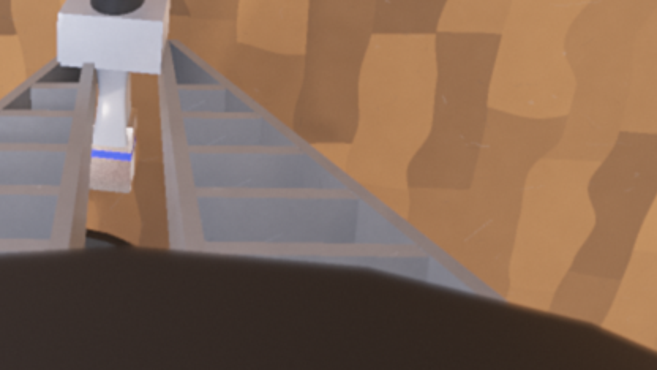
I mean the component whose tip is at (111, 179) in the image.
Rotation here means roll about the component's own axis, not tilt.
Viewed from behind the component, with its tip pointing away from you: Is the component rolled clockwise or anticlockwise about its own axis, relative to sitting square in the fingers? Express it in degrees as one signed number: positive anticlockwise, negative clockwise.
-6.7
